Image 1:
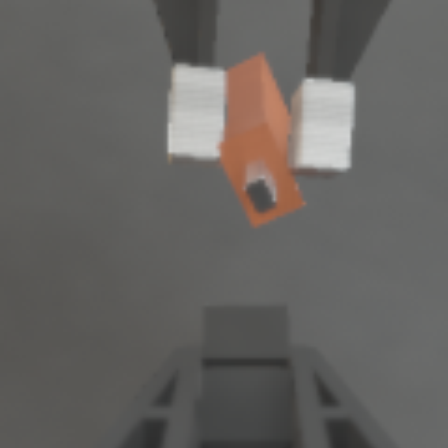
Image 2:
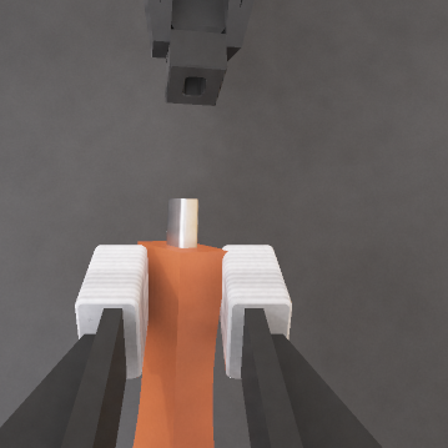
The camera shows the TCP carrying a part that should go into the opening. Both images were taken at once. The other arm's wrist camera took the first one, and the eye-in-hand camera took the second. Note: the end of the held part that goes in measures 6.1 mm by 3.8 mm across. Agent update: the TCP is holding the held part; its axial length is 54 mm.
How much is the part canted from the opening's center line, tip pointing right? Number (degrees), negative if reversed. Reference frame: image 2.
2

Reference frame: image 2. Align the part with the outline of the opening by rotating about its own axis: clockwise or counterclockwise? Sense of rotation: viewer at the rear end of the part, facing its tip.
Counterclockwise

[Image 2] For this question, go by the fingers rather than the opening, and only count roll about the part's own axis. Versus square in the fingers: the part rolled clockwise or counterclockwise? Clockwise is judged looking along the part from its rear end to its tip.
Clockwise

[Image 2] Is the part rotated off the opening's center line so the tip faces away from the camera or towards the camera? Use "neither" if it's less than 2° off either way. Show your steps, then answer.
If it were straight, the part would be seen about 69° from end-on
It's seen about 90° from end-on
Its rear end leans 90 - 69 = 21° away from the camera, so its tip points towards the camera
Answer: Towards

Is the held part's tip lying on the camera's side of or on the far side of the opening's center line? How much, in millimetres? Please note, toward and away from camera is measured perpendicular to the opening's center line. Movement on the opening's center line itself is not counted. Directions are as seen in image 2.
2.0 mm to the camera's side

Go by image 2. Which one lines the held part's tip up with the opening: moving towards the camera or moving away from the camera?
Away
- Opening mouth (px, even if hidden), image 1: (246, 332)
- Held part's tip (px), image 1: (260, 196)
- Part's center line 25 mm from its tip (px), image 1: (258, 144)
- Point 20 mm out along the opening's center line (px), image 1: (245, 234)
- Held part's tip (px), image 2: (183, 198)
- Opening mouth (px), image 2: (194, 87)
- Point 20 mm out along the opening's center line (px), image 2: (195, 169)
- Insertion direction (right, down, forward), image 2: [0.00, -0.88, 0.47]
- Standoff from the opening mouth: 27.0 mm
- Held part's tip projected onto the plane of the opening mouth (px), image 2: (183, 81)
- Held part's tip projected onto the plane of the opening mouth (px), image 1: (262, 325)
